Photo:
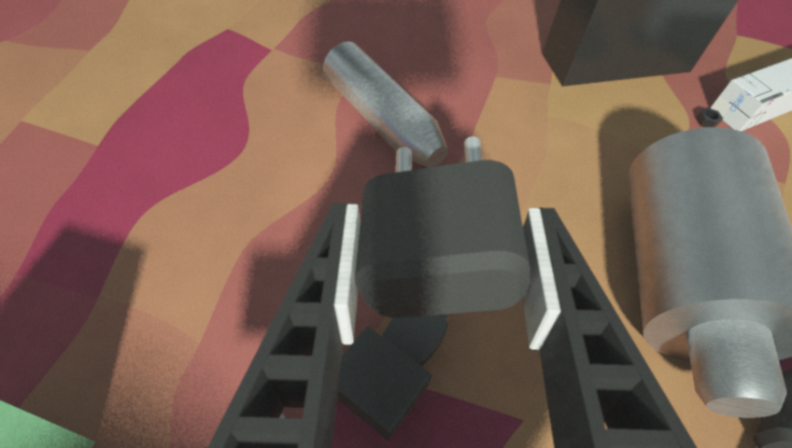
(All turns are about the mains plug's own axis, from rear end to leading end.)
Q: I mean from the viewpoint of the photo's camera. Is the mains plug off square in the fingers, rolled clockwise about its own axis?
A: no
